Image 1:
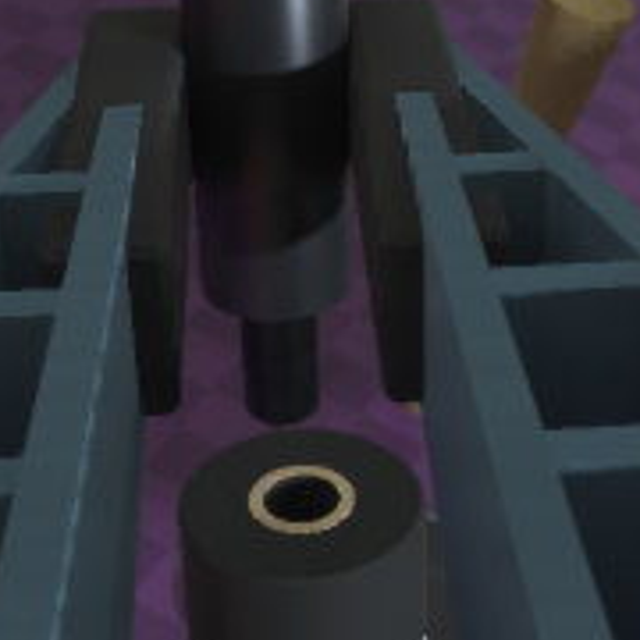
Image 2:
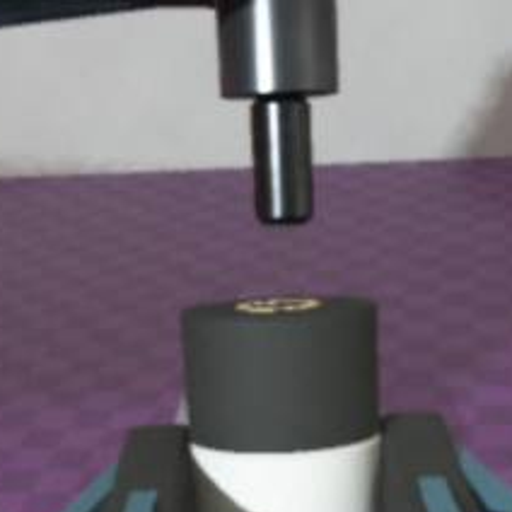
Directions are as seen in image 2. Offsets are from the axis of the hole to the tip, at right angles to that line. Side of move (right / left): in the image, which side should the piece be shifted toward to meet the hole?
Left

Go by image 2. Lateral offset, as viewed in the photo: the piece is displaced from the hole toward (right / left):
Right

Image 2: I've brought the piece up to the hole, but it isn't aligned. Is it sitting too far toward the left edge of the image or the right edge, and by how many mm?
The right edge, 1 mm

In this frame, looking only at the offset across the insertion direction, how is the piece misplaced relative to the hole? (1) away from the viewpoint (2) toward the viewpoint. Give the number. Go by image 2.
1

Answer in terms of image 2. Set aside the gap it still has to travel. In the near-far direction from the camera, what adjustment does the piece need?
Move it nearer the camera.

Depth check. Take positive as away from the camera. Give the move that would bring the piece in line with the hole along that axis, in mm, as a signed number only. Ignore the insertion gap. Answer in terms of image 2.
-1
